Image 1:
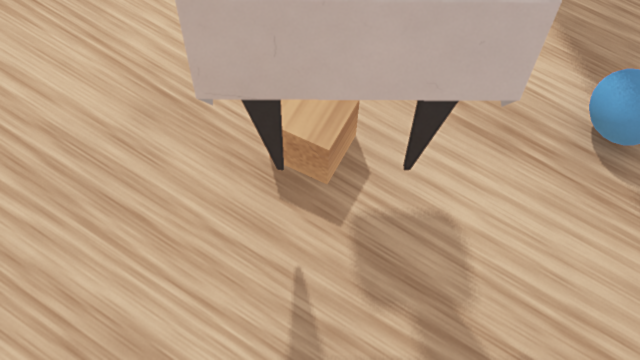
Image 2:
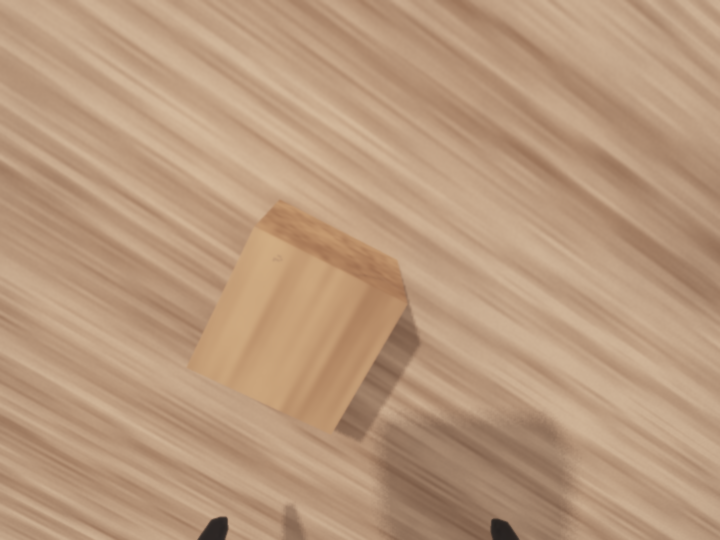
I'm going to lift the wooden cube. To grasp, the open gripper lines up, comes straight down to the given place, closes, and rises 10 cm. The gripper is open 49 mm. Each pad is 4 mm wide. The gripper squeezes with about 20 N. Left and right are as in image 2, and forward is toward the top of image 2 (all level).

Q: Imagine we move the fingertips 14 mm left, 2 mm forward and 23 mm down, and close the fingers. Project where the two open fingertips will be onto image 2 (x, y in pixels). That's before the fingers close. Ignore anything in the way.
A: (187, 442) and (404, 444)

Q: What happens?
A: The fingers miss it, and close on air.
